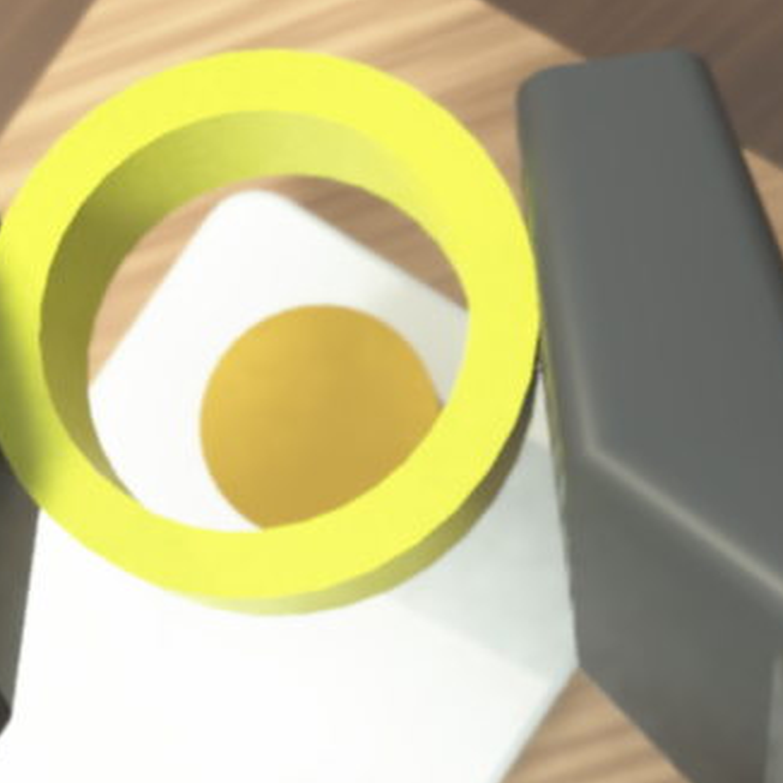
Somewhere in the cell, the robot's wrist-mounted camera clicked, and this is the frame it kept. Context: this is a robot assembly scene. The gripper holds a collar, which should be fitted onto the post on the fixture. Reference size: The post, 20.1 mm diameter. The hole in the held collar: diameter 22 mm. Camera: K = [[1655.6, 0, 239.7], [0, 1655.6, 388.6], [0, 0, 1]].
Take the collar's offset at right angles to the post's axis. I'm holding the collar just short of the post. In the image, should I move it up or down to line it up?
up
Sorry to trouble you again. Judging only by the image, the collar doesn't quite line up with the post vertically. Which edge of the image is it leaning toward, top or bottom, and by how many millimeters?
Bottom, 4.1 mm
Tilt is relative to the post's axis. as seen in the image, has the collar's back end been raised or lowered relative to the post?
it's been raised.
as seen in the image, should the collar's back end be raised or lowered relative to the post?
it should be lowered.
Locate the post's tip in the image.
(316, 421)
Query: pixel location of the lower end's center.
(279, 360)
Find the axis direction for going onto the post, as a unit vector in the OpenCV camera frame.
[0.20, 0.18, 0.96]
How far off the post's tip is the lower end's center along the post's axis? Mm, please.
Unclear from nearly end-on: about 32 to 47 mm. A side view would help.
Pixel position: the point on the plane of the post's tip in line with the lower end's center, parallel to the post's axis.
(373, 469)
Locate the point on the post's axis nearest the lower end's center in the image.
(197, 291)
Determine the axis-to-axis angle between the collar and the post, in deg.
2.8
